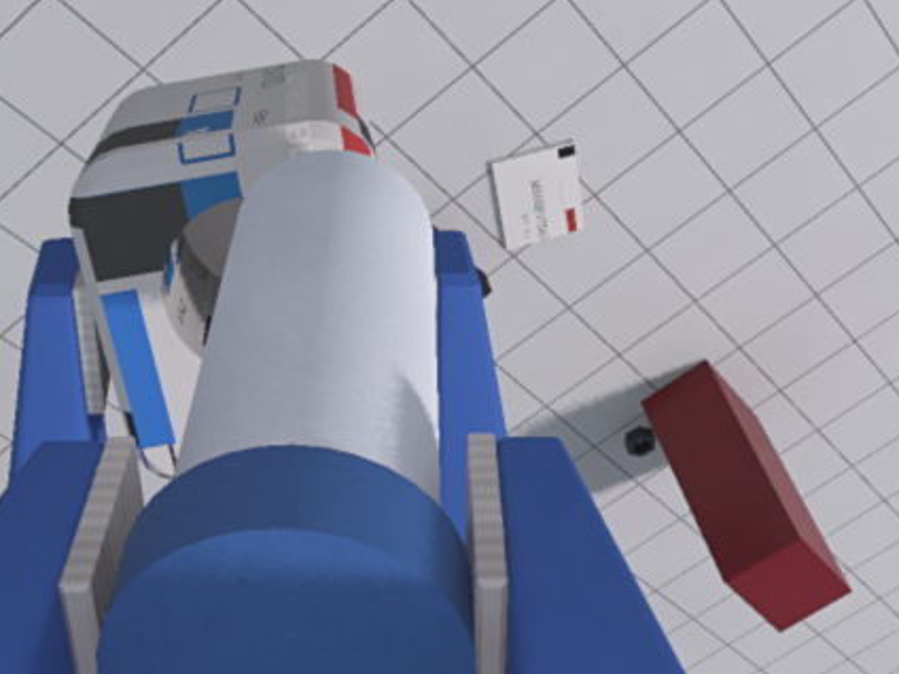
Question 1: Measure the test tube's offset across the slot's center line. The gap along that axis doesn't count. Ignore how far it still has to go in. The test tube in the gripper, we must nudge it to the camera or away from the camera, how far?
Away from the camera, 9.5 mm.

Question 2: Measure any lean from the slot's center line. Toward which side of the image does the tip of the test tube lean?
Right

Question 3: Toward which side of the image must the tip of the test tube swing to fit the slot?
Left

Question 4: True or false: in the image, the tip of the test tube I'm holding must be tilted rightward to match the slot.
False

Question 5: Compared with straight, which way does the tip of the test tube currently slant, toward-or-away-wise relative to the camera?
Toward the camera

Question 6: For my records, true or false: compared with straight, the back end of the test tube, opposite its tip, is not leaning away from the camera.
False

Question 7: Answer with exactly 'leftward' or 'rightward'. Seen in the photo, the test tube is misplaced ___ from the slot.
rightward

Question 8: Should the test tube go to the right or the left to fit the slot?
It should go to the left.
